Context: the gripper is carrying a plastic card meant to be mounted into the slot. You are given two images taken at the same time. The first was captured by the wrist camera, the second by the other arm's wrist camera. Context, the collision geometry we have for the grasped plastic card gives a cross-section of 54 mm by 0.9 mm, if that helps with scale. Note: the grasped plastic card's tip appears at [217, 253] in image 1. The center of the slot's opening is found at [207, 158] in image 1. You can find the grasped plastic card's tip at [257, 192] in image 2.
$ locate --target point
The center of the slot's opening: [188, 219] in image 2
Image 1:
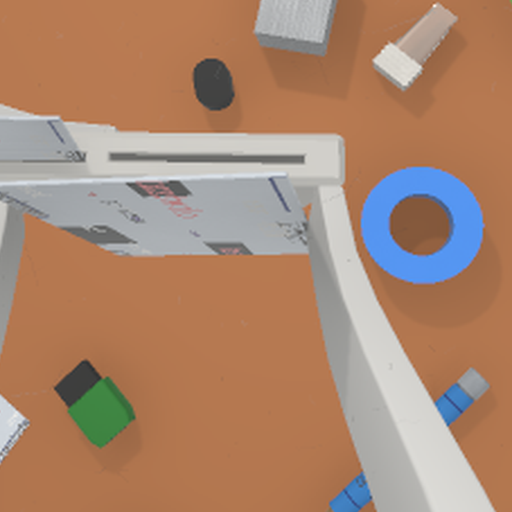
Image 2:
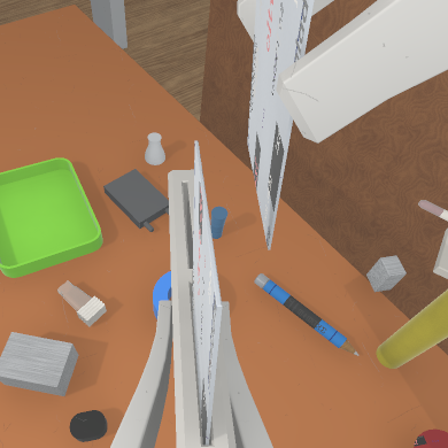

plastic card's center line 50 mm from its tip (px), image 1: [172, 219]
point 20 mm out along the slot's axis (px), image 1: [211, 145]
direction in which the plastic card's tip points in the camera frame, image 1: [0.26, 0.27, 0.93]
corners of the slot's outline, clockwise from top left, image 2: [182, 181], [187, 181], [195, 266], [189, 267]
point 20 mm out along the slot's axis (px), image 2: [188, 175]
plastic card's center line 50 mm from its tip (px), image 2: [270, 73]
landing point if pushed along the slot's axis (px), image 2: [254, 214]
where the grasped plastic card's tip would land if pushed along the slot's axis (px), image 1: [214, 254]
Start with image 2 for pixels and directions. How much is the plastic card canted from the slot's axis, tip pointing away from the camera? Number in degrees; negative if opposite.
15
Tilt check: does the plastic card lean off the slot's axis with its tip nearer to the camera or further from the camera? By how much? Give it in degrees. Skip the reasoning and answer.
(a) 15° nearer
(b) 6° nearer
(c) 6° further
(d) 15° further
d
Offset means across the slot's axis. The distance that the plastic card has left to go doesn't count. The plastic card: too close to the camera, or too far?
Too far
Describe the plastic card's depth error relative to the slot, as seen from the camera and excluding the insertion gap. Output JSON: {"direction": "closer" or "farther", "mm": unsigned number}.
{"direction": "farther", "mm": 6.4}
